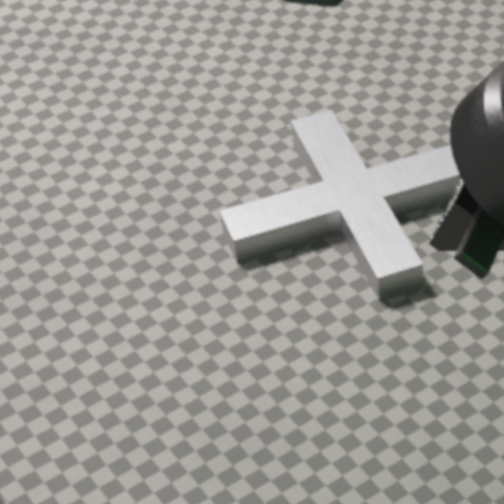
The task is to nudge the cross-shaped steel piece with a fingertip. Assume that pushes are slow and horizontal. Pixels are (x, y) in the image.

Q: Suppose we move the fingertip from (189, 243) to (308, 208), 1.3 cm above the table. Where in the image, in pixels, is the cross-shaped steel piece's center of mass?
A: (354, 200)

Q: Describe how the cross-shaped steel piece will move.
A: It slides along with almost no turn.
